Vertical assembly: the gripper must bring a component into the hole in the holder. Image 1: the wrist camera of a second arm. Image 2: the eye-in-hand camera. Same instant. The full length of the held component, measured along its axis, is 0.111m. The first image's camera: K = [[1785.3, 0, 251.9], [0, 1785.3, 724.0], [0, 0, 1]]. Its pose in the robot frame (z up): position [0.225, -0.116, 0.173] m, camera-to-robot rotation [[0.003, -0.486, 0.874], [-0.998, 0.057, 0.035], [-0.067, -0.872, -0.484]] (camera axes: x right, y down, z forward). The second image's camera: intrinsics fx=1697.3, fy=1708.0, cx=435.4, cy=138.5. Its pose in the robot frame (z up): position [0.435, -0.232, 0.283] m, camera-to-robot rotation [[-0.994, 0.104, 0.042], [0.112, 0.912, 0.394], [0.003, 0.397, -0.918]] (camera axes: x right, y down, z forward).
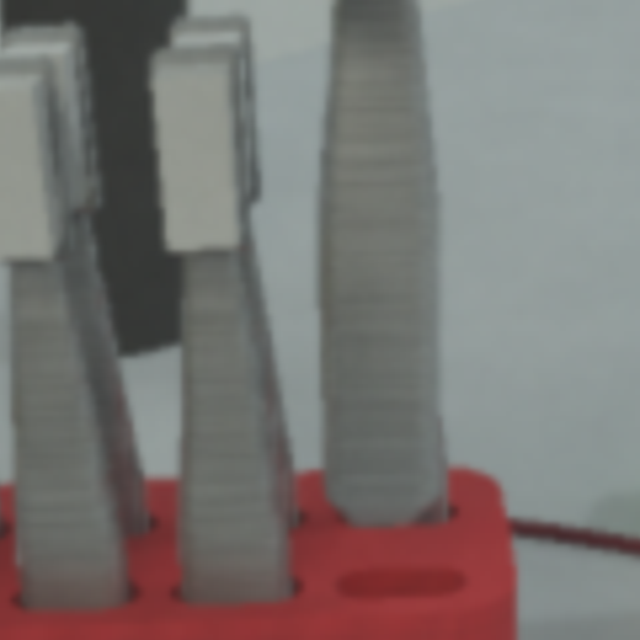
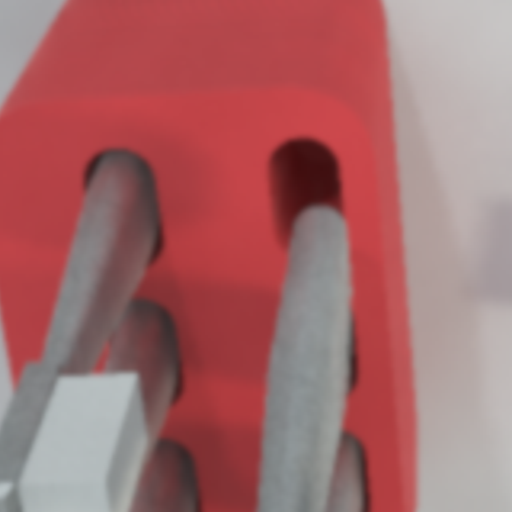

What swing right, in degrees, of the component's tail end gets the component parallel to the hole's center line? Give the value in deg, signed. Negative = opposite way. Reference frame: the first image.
-1
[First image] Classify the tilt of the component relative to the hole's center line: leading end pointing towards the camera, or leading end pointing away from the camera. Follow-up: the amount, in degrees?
0 degrees
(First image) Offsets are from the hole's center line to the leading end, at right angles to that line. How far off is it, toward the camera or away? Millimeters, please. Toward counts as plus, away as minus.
+3 mm
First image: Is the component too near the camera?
Yes
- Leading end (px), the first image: (382, 520)
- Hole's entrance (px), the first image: (400, 582)
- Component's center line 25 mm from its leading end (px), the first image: (380, 349)
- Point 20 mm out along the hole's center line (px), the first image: (396, 454)
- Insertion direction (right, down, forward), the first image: [0.07, 0.87, 0.48]
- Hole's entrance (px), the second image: (306, 200)
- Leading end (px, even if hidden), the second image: (324, 249)
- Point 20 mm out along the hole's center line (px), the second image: (296, 265)
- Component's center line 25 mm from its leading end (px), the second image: (312, 337)
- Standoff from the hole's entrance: 0.011 m
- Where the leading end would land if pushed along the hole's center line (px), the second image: (329, 213)
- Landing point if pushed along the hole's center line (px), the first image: (384, 592)
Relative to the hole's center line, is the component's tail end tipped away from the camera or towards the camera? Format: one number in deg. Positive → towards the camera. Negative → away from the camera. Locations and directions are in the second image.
1
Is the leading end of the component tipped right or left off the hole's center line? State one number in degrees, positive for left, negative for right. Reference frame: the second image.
0
